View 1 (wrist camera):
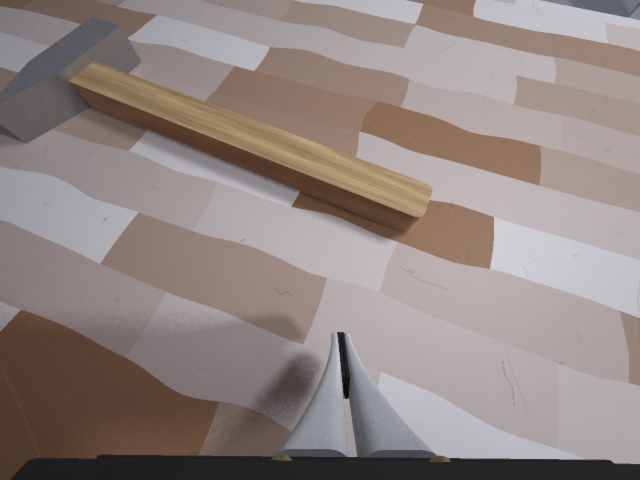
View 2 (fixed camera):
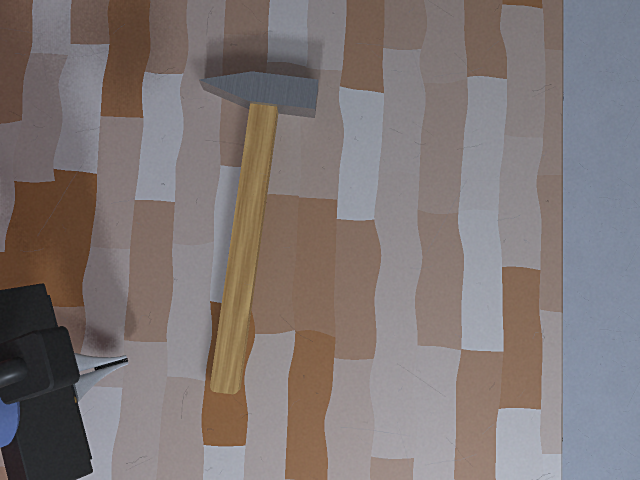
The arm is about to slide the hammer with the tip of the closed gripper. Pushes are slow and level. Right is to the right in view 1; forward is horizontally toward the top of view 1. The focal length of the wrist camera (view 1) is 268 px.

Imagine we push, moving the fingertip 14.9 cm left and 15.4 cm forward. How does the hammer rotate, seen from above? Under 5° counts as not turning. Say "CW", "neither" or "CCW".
CCW

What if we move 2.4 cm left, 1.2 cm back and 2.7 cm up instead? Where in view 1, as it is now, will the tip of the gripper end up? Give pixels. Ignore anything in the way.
(269, 378)

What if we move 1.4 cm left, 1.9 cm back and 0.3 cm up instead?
(305, 393)

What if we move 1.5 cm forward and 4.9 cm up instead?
(353, 273)
